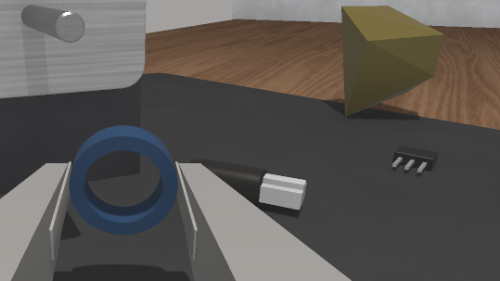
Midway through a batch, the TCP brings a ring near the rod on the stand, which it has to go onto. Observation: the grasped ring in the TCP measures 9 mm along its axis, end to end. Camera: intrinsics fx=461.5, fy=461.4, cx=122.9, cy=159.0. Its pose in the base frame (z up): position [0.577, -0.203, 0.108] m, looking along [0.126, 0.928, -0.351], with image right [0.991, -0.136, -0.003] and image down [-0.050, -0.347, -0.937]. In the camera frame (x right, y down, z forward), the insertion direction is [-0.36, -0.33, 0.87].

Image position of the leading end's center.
(123, 173)
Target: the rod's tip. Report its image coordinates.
(71, 27)
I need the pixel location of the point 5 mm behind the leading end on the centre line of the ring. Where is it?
(123, 181)
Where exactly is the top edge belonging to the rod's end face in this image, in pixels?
(70, 14)
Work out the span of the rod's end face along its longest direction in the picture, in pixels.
27 px
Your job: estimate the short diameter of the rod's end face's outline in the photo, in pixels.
25 px
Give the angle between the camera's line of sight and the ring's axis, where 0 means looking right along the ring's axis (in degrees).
23°
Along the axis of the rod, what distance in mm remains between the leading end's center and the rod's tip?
13.7 mm
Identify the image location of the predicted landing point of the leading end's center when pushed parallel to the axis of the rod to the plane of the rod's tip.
(106, 156)
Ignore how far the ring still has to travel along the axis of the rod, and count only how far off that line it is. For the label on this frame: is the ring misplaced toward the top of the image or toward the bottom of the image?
Bottom
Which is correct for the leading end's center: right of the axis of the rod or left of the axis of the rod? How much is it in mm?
Right, 9.1 mm
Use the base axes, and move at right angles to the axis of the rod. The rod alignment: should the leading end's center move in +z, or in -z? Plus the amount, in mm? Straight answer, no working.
+z, 36.6 mm
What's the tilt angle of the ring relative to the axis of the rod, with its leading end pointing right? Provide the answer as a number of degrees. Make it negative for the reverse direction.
+21
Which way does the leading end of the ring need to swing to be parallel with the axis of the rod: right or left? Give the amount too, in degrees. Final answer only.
Left, 21°
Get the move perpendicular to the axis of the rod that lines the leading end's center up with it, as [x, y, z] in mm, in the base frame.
[-8.7, -2.1, 36.6]
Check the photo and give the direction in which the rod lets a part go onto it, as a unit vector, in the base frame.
[-0.24, 0.97, 0.00]
